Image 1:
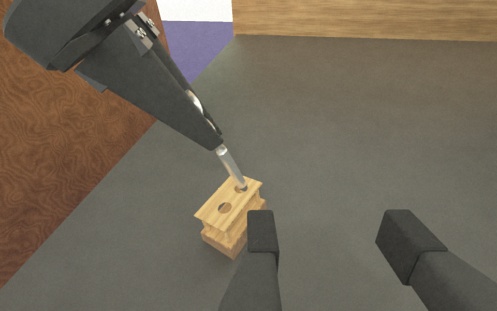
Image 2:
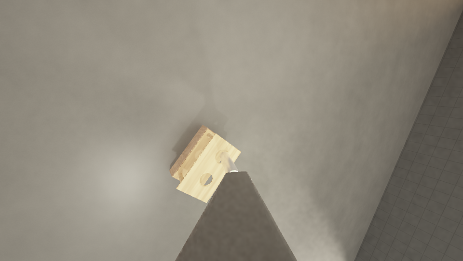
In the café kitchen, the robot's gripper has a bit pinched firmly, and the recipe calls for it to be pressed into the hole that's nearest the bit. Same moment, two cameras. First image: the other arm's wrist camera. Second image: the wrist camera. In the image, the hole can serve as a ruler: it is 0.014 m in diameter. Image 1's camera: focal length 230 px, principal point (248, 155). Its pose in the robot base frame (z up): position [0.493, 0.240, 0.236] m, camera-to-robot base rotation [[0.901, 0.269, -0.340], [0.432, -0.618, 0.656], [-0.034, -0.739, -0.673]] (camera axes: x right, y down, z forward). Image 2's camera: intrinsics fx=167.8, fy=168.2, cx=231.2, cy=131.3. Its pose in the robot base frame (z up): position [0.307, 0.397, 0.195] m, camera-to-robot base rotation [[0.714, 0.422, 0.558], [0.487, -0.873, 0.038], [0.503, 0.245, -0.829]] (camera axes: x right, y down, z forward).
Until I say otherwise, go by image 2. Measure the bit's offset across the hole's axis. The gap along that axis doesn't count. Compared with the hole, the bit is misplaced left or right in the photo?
Right
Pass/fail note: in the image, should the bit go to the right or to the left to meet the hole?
To the left
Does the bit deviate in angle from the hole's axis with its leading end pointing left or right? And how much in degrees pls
Right, 14°
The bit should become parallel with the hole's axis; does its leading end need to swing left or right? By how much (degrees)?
Left, 14°
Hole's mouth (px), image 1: (241, 187)
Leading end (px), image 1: (242, 185)
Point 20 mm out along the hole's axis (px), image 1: (237, 173)
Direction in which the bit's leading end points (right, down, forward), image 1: [0.37, 0.72, 0.59]
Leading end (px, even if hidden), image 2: (224, 156)
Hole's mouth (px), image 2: (222, 156)
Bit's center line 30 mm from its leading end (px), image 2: (229, 166)
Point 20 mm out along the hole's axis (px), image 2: (229, 163)
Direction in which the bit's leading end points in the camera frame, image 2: [-0.19, -0.19, 0.96]
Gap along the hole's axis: 0.17 cm
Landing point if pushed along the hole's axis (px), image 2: (223, 155)
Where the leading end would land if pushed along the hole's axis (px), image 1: (242, 186)
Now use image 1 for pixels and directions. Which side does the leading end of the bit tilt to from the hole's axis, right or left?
Right
